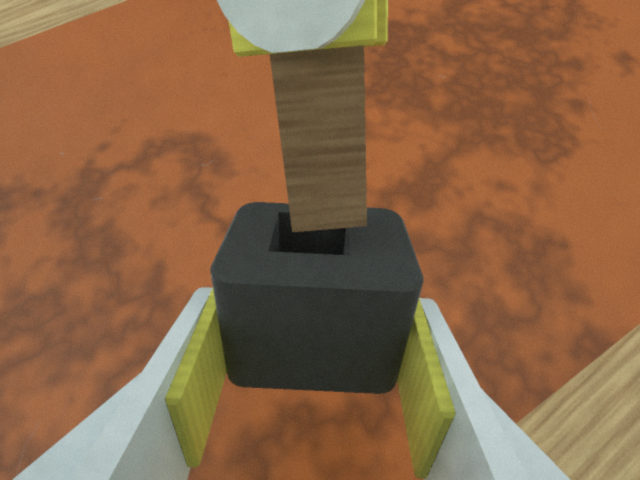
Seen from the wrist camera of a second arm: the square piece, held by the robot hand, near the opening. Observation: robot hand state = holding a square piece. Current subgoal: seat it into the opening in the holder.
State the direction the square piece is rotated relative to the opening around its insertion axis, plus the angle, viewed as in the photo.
counterclockwise, 3°
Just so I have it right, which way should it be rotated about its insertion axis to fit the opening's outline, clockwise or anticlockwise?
Clockwise
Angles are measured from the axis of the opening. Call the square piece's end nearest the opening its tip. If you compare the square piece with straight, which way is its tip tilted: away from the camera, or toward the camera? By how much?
Toward the camera, 5 degrees
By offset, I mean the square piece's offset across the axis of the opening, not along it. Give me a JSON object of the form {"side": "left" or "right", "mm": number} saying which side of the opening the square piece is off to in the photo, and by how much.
{"side": "right", "mm": 2.6}
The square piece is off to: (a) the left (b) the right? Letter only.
b
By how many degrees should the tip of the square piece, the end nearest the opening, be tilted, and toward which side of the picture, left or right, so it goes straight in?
7° to the left
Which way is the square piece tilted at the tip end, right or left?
Right
